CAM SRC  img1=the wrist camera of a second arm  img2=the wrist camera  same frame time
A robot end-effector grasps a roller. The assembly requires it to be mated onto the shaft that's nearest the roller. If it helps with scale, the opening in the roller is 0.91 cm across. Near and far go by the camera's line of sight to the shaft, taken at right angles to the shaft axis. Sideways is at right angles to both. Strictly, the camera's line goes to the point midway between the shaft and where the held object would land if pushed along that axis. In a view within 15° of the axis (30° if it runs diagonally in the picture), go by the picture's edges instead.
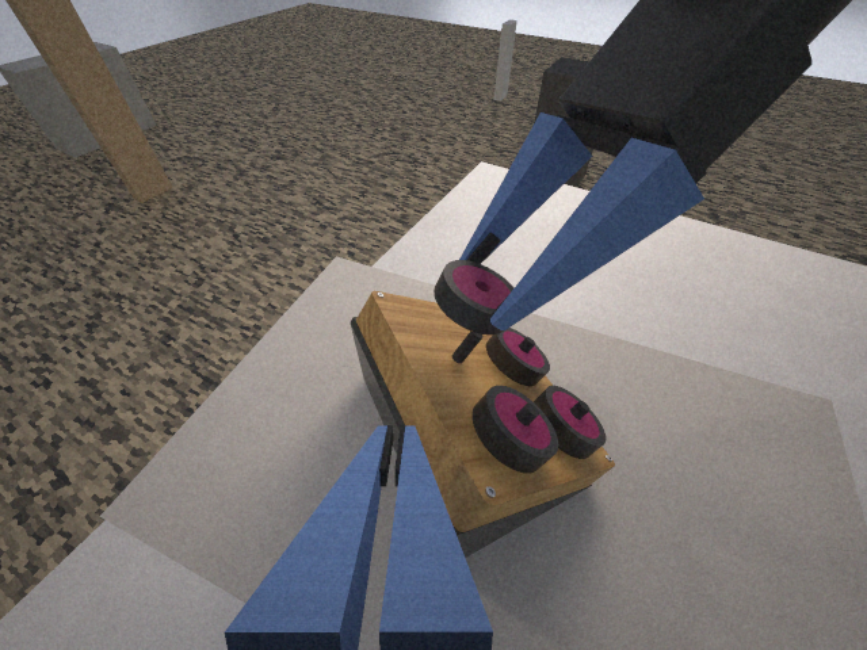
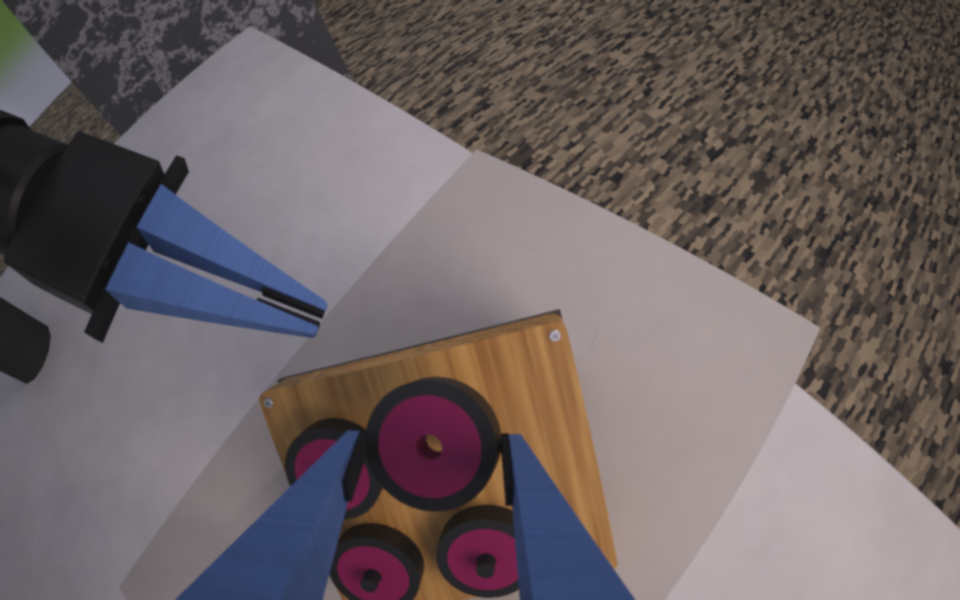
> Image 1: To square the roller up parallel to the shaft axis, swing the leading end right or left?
left
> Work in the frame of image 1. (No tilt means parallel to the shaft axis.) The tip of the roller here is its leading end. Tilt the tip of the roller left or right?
Left
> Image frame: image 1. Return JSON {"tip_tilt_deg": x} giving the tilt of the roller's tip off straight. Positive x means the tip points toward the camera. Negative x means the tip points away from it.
{"tip_tilt_deg": -11}
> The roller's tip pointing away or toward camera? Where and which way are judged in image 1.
away
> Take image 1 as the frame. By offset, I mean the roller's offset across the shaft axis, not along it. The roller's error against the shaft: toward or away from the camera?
Toward
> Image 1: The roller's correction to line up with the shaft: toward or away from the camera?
Away
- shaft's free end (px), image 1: x=477, y=333
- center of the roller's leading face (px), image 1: x=471, y=305
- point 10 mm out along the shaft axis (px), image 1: x=487, y=321
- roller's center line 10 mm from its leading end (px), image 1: x=479, y=292
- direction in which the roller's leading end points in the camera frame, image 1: [-0.38, 0.70, 0.60]
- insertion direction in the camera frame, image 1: [-0.52, 0.72, 0.46]
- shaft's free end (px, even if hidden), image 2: x=449, y=462
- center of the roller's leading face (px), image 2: x=438, y=439
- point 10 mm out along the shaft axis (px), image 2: x=445, y=473
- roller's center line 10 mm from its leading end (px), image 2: x=431, y=445
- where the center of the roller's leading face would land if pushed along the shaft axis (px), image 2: x=445, y=423
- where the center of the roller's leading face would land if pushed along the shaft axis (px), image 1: x=455, y=326
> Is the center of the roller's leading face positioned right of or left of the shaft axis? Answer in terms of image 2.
left
